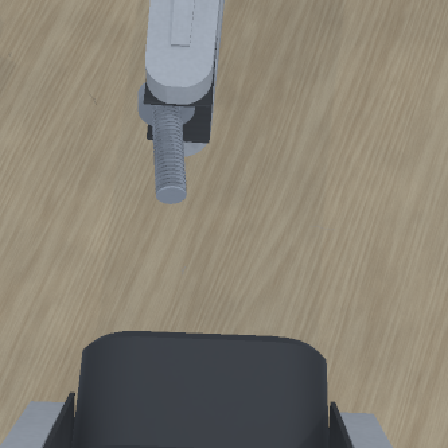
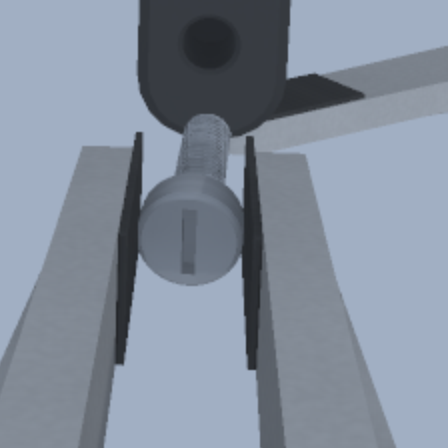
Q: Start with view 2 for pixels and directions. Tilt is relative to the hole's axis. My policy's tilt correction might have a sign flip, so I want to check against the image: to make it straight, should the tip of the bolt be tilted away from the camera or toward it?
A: The tip should be tilted away from the camera.
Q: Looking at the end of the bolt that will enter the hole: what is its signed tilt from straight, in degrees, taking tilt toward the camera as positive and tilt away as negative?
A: 6.0°
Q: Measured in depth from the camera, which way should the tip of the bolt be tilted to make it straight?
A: Away from the camera
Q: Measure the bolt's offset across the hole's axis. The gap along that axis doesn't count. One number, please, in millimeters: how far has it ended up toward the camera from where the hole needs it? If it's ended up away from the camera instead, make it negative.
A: -1.7 mm
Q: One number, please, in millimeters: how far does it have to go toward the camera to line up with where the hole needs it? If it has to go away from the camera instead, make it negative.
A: +1.7 mm
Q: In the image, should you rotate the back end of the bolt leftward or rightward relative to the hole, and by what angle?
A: Rightward, 3.1°
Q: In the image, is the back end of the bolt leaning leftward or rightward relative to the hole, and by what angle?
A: Leftward, 3.1°
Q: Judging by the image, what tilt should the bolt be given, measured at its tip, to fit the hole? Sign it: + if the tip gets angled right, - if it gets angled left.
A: -3.1°
